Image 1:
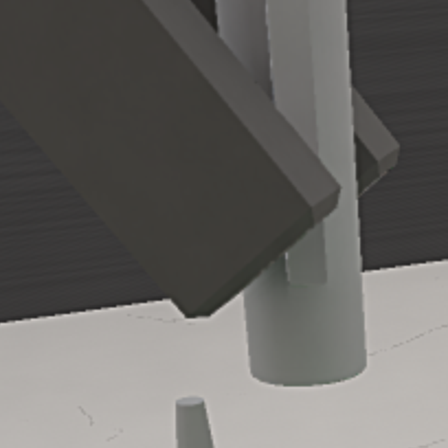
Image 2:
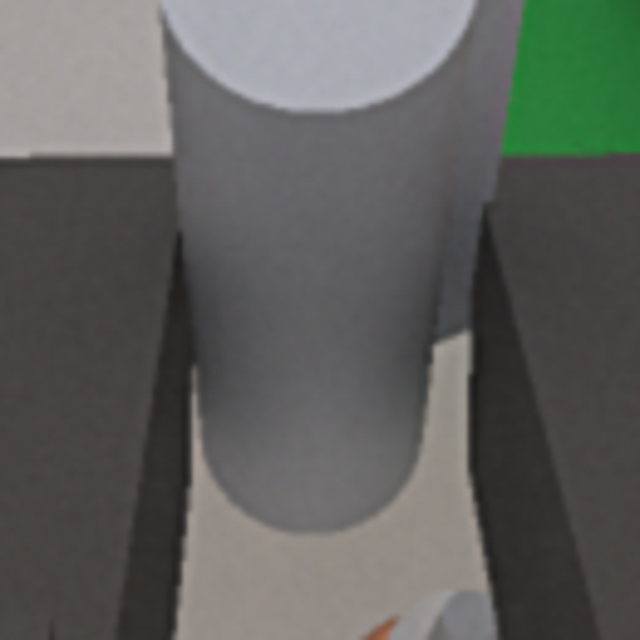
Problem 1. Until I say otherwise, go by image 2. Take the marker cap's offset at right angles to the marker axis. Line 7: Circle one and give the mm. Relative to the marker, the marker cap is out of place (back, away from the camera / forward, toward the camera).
Back, away from the camera, 10 mm

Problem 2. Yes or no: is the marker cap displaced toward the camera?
No

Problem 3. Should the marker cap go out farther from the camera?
No

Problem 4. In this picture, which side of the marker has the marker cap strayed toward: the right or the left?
It has strayed toward the left.

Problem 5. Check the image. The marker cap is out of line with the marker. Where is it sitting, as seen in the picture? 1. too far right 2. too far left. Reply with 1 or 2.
2

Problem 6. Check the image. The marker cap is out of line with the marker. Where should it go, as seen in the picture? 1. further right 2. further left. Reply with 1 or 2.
1
